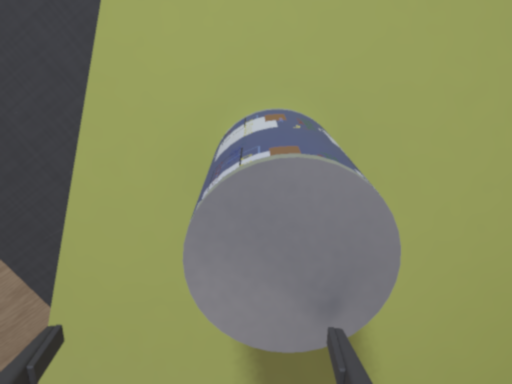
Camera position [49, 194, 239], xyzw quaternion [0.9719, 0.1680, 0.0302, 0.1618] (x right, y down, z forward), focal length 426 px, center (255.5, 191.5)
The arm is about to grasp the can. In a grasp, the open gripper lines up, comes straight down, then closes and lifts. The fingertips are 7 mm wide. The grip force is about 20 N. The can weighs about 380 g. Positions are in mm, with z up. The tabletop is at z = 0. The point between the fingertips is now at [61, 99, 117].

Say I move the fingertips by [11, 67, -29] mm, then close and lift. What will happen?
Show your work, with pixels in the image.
Open fingertips: [165, 142] and [413, 145]
Their height above the table: 87 mm
Way in: clear.
The fingers overlap it by 23 mm from their tips.
They meet a corner or a slope.
That's too steep for friction to hold.
Answer: It slips out as the fingers close.

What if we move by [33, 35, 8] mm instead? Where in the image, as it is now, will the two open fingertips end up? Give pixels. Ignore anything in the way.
[183, 288] and [474, 291]

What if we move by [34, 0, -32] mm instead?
[176, 306] and [389, 308]

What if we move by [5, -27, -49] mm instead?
[107, 315] and [298, 316]

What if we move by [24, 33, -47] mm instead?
[182, 218] and [391, 220]

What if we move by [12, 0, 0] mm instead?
[99, 342] and [359, 344]
